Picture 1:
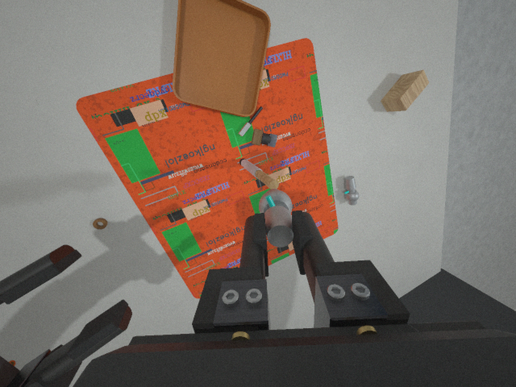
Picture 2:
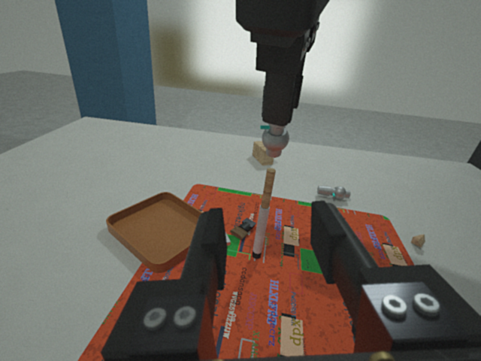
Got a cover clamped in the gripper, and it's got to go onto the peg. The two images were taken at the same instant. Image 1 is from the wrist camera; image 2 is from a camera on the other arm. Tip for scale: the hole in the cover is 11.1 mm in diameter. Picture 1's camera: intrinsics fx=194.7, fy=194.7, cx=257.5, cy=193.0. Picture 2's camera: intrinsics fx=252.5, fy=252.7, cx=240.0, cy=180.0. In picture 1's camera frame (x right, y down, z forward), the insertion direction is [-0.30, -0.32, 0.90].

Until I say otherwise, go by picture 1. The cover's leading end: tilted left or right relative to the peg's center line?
Right
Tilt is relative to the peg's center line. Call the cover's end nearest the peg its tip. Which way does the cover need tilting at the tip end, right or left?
Left
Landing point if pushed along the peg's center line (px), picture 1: (264, 188)
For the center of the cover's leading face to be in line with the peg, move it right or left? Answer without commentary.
Right
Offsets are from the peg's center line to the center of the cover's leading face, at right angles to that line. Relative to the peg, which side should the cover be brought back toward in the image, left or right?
Right
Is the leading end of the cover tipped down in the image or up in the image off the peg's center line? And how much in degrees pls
Up, 3°
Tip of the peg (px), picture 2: (271, 170)
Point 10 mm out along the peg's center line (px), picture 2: (272, 162)
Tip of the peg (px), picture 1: (274, 185)
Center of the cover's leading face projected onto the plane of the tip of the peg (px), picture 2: (269, 174)
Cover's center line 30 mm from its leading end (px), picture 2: (276, 129)
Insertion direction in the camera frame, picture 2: [-0.09, 0.86, 0.50]
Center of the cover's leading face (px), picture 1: (273, 196)
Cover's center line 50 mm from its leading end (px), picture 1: (278, 226)
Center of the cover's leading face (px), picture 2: (273, 152)
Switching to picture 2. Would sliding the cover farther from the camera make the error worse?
No
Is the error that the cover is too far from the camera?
No
